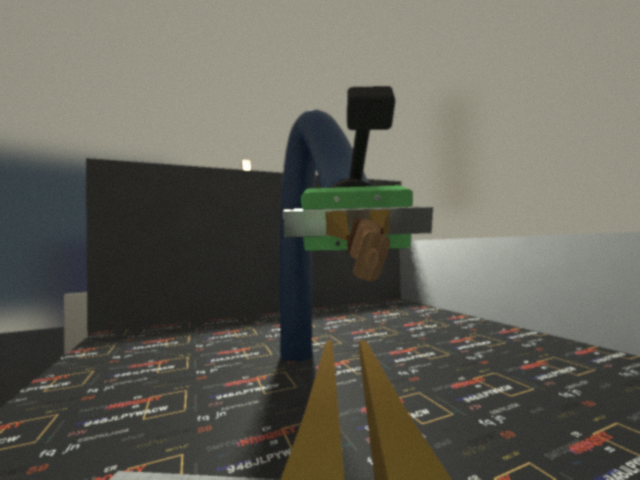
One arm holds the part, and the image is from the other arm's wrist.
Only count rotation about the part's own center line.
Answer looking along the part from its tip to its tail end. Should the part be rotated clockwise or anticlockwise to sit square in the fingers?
Anticlockwise
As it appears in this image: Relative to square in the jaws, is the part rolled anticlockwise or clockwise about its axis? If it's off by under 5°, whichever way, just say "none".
Clockwise
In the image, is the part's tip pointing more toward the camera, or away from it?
Toward
